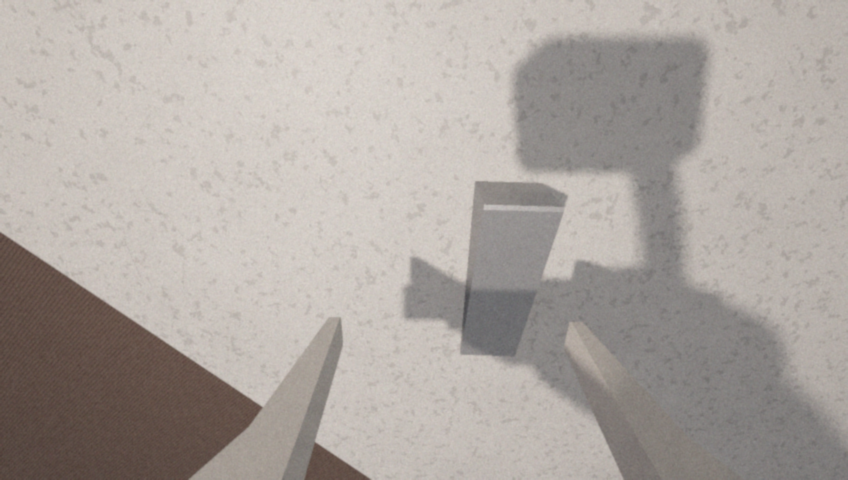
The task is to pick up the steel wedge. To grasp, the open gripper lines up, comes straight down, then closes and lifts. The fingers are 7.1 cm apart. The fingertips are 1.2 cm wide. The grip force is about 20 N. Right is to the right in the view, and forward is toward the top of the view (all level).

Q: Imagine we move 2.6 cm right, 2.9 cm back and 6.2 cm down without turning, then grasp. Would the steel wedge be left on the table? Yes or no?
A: No
